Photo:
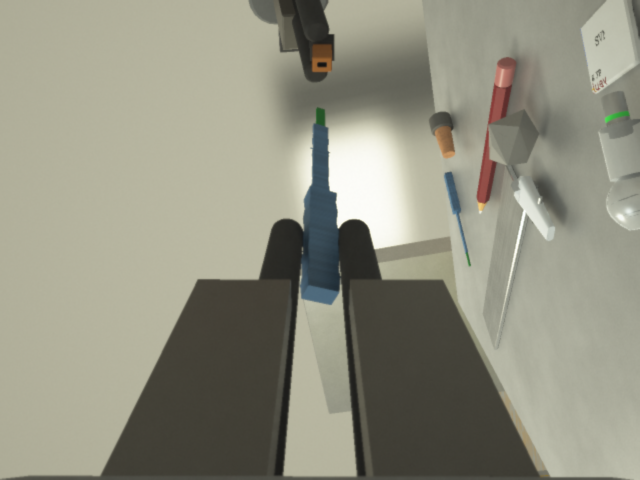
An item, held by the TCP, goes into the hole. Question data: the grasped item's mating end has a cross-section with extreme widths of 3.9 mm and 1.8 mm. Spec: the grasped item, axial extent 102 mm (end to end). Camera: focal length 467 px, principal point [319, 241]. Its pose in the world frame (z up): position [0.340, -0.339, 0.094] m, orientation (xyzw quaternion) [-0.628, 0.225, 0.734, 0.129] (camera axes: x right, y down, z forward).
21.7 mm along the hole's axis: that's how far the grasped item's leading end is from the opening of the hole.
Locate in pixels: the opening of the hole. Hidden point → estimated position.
[322, 64]

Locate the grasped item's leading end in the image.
[320, 109]

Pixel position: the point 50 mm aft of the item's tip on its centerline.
[320, 182]

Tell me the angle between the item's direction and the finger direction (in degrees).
22.8°

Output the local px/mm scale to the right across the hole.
2.2

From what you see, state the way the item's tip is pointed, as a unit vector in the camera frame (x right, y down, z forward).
[0.00, -0.73, 0.68]

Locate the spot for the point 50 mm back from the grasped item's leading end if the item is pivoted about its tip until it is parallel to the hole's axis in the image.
[320, 178]

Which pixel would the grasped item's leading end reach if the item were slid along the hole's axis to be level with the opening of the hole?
[320, 86]

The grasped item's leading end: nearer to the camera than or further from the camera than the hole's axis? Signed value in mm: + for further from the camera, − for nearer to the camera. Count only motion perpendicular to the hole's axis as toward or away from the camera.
11

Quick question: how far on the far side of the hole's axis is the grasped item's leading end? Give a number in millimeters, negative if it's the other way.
11

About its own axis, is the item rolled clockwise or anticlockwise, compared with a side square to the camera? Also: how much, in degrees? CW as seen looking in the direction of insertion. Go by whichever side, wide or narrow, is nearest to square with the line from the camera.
Unclear from this view: probably between 38.0° clockwise and 9.0° clockwise. I'd look again from closer, or from another side.

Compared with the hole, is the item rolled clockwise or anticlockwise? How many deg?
Unclear from this view: probably between 28.0° clockwise and 0.0°. I'd look again from closer, or from another side.

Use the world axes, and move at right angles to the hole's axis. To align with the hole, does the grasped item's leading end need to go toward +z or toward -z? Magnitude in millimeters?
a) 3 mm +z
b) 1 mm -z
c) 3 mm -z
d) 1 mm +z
c

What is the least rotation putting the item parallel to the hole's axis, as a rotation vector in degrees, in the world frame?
[0, 0, 2]

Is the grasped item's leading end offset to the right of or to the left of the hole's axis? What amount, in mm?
Left, 1 mm

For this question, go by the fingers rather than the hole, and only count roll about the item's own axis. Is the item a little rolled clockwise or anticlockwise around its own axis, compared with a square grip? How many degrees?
Can't tell exactly from this view: somewhere between 30.0° clockwise and 1.0° clockwise. A closer look or another angle would help.

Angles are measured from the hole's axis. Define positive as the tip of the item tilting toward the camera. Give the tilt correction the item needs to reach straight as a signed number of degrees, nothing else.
-2.2

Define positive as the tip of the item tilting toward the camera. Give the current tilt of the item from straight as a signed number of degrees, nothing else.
2.2

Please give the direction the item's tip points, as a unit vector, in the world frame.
[-0.25, 0.97, -0.05]
